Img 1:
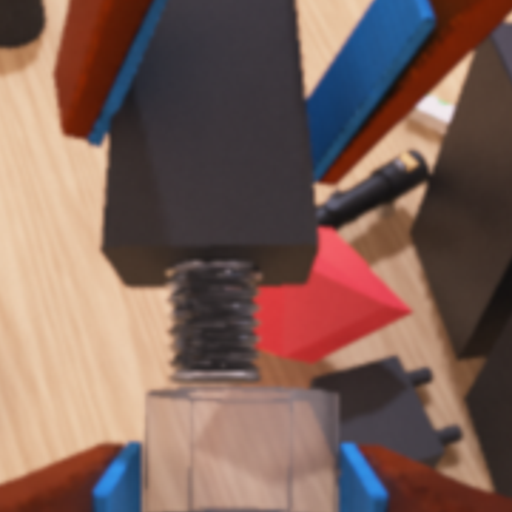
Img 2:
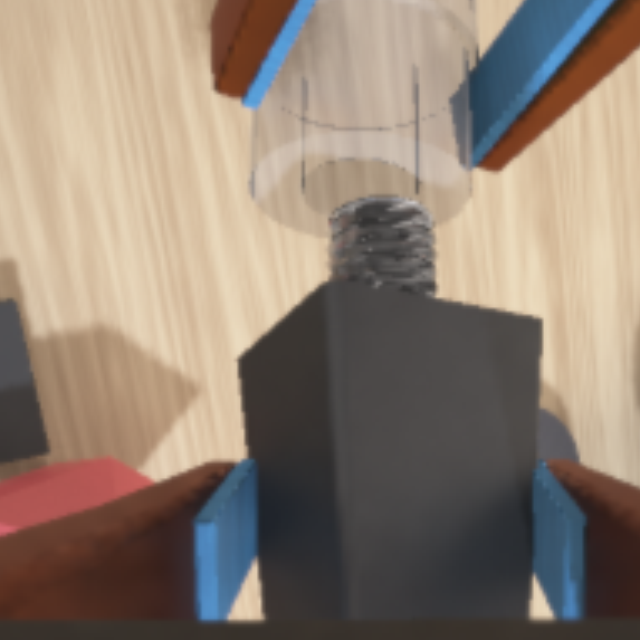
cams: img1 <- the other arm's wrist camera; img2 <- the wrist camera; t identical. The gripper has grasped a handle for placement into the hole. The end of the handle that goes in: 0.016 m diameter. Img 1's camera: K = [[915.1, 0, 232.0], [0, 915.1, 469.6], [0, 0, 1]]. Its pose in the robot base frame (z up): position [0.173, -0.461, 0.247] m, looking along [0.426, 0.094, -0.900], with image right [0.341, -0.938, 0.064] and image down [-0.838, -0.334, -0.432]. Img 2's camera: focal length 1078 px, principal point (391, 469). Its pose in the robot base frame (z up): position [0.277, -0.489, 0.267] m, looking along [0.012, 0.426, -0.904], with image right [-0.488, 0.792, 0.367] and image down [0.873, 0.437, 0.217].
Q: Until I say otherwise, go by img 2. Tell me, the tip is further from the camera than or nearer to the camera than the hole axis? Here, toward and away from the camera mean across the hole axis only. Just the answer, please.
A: Further

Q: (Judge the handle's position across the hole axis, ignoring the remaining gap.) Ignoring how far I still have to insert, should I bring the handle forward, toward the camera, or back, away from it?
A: I should bring it forward.

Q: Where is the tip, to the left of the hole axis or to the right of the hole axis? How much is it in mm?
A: 2.9 mm right

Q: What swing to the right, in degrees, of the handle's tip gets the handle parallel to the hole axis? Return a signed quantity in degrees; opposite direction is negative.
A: 1.6

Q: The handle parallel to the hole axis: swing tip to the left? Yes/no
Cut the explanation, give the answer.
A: No
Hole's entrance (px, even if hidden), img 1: (241, 395)
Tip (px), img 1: (214, 382)
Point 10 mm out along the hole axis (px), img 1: (242, 333)
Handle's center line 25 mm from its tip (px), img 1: (212, 230)
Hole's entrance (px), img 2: (360, 192)
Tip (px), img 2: (380, 220)
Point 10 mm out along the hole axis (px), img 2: (360, 257)
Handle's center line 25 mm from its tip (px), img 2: (386, 384)
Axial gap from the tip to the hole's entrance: 2.3 mm
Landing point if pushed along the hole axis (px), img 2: (380, 206)
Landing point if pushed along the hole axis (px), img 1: (214, 395)

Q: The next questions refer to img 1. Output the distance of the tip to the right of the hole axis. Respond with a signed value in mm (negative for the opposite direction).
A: -4.4

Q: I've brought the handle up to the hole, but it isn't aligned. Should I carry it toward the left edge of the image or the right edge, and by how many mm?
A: The right edge, 4.4 mm

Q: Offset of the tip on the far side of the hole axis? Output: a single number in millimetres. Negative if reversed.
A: 2.3

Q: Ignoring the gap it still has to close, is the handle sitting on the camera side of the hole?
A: No
